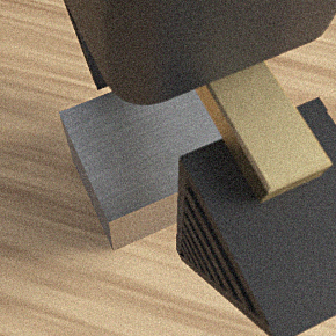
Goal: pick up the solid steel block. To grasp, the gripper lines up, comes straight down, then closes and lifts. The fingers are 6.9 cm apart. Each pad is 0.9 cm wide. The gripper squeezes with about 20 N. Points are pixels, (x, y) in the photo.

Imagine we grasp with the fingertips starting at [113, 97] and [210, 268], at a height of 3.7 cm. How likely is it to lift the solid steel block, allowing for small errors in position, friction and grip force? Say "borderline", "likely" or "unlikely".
borderline
